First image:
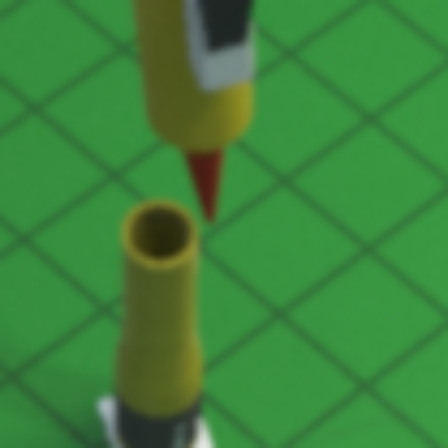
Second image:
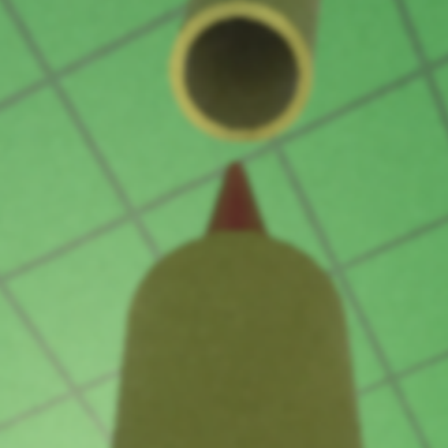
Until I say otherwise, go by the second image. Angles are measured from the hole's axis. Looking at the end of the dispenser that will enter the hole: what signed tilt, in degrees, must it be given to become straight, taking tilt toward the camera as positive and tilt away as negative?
4°

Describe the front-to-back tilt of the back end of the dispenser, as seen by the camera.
Leaning toward the camera

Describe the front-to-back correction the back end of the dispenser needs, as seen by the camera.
Leaning away from the camera

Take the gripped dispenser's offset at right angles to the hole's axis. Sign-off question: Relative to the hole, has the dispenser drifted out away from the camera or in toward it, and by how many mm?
Out away from the camera, 10.3 mm

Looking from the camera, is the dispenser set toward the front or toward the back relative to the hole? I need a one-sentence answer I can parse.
It is set toward the back.

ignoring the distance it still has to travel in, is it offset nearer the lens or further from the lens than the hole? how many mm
further from the lens, 10.3 mm

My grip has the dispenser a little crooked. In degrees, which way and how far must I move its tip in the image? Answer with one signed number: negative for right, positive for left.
-5°
